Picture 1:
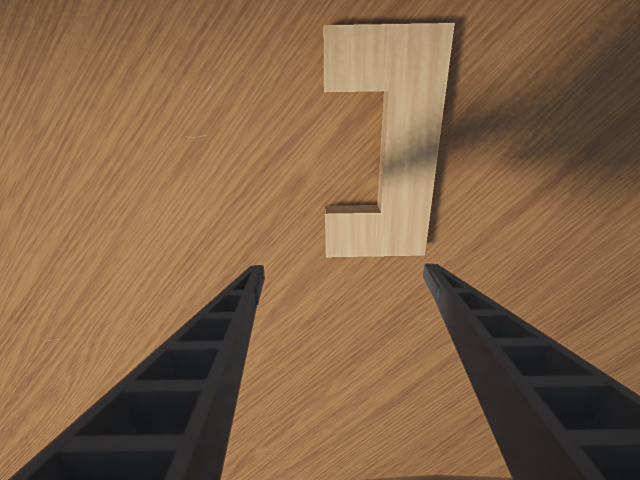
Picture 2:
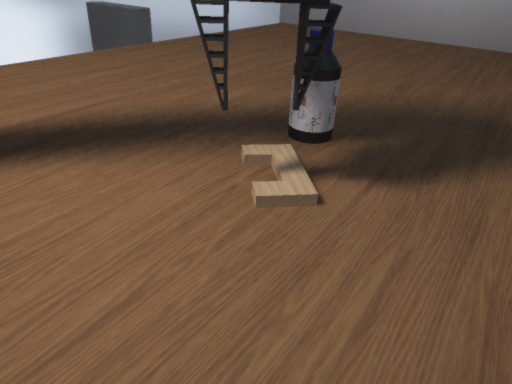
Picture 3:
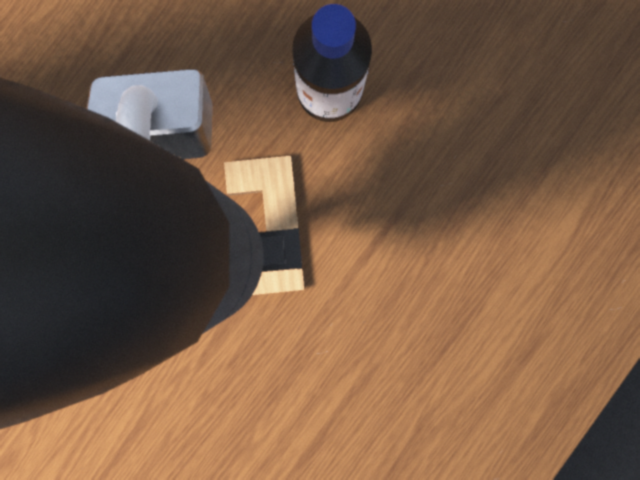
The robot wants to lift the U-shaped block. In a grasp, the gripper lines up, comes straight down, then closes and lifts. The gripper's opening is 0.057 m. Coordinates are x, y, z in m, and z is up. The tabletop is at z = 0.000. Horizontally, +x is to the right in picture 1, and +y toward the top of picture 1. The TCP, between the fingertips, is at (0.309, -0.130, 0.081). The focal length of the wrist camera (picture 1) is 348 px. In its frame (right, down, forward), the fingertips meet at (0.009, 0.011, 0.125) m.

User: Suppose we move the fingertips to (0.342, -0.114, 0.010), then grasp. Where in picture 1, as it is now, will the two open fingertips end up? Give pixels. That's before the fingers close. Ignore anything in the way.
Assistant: (342, 174) and (451, 173)

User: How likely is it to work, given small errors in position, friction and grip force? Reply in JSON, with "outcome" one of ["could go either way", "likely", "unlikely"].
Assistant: {"outcome": "could go either way"}

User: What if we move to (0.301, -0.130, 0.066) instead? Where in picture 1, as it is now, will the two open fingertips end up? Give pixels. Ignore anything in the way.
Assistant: (248, 251) and (391, 250)

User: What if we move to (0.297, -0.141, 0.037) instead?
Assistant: (253, 244) and (370, 243)

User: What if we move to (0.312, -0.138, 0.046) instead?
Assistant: (282, 247) and (405, 246)

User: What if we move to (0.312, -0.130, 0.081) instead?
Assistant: (271, 271) and (430, 270)
